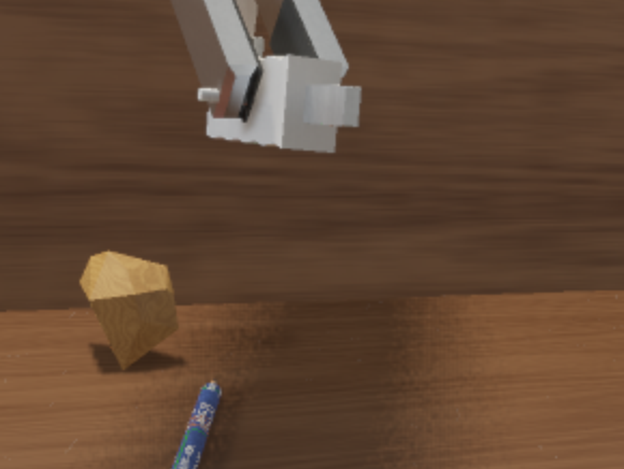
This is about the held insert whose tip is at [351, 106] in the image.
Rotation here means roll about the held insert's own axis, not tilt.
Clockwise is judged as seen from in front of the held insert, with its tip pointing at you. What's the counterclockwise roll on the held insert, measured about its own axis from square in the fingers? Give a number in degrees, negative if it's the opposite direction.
-6
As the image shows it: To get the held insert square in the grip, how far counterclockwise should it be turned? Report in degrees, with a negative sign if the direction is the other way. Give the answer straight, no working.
6
